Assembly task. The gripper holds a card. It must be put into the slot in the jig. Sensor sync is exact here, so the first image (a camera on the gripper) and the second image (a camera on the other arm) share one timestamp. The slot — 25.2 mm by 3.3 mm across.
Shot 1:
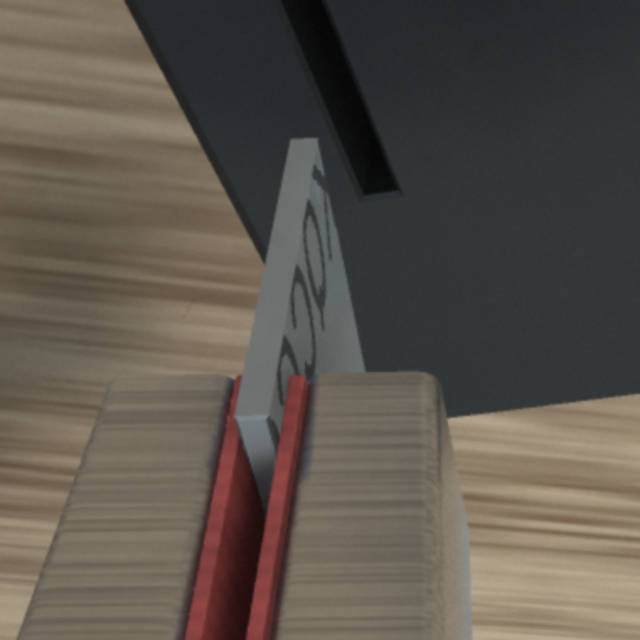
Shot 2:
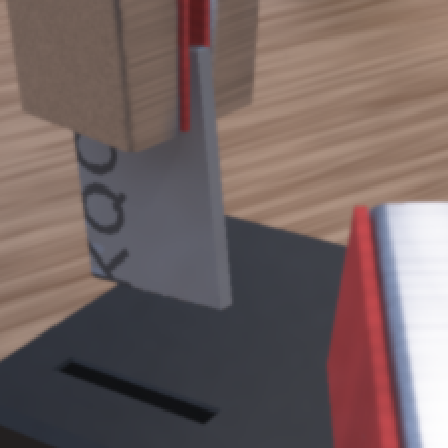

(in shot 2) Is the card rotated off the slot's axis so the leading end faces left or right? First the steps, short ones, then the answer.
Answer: Leading end at x=159, y=290
10 mm back along its center line: x=150, y=217
If it were straight, that would be at x=156, y=220
The difference has a component of 5.1 px left
At about 7.89 px/mm, that's 5.1 / 7.89 = 0.6 mm
Its back end leans asin(0.6 / 10) = 3° that way, so its leading end points right
Final answer: Right

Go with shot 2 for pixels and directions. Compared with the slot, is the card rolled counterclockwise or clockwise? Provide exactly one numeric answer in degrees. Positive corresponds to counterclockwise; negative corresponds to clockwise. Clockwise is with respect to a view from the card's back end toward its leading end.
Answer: -9

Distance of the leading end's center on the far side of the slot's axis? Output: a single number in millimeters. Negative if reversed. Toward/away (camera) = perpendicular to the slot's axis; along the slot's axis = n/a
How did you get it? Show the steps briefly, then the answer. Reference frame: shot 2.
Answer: Shot 2: leading end at x=159, y=290, slot at x=134, y=388
Shot 1: leading end at x=331, y=265, slot at x=335, y=86
Let g be the gap along the axis, d the offset away from shot 2's camera, and s the offset to the right in shot 2
s ≈ 3.9 mm
In shot 2 it looks 12.5 mm out along the axis: 0.85 g + 0.53 d - 0.01 s = 12.5
In shot 1 it looks 14.1 mm out along the axis: 0.62 g - 0.71 d + 0.34 s = 14.1
Solving: g = 16.8 mm, d = -3.3 mm
Final answer: -3.3

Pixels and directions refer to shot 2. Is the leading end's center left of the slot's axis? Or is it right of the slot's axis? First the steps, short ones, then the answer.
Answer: Leading end at x=159, y=290, slot at x=134, y=388
Gap along the axis ≈ 16.9 mm
Pushed straight in, it lands at x=163, y=400
Its miss has a component of 28.1 px right
Scale that way ≈ 7.25 px/mm
Offset = 28.1 / 7.25 = 3.9 mm
Final answer: Right

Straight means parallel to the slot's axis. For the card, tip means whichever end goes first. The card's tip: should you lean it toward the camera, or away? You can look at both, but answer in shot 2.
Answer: away

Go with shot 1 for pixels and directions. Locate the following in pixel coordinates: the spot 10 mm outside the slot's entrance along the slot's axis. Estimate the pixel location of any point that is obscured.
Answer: x=322, y=162

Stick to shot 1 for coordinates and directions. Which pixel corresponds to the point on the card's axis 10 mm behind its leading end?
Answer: x=320, y=341

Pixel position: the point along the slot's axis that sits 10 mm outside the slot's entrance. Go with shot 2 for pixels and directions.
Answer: x=131, y=326

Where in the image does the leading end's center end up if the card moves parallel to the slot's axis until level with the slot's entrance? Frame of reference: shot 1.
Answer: x=351, y=133
